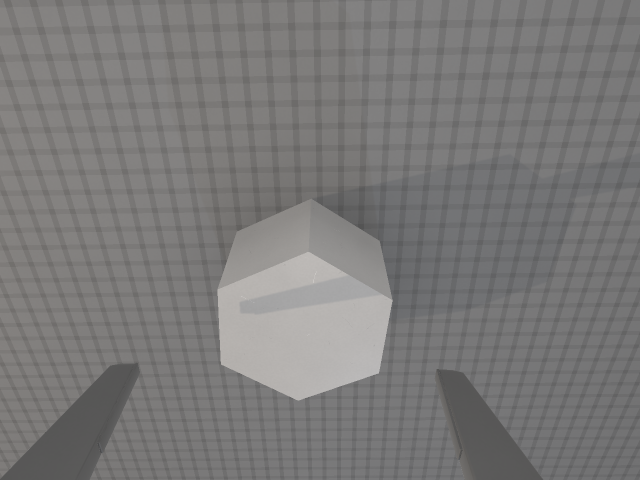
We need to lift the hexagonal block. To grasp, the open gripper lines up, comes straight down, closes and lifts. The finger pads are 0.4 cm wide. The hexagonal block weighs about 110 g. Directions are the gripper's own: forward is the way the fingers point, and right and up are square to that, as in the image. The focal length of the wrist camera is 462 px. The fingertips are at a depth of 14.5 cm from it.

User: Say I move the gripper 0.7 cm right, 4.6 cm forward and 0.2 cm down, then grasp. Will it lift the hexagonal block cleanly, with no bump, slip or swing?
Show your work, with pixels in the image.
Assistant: Open fingertips: [195, 287] and [426, 292]
Their height above the table: 1.4 cm
Way in: clear.
The fingers overlap it by 2.7 cm from their tips.
Width at the pads: 5.8 cm
Once gripped, the pads press on it head-on.
Weight: about 110 g
Center of mass: [304, 299], 0.2 cm horizontally from the middle of where it's gripped
The pads can hold that.
Answer: Yes.

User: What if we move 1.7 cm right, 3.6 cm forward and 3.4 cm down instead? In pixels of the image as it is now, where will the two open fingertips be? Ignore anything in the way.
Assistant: [223, 364] and [446, 369]

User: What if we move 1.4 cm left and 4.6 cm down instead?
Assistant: [122, 460] and [378, 465]

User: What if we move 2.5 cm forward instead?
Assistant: [162, 317] and [420, 322]

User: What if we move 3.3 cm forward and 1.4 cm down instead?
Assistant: [174, 331] and [412, 336]

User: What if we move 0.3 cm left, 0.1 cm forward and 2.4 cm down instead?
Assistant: [142, 418] and [415, 423]

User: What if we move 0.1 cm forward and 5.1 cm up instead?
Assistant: [106, 219] and [463, 227]
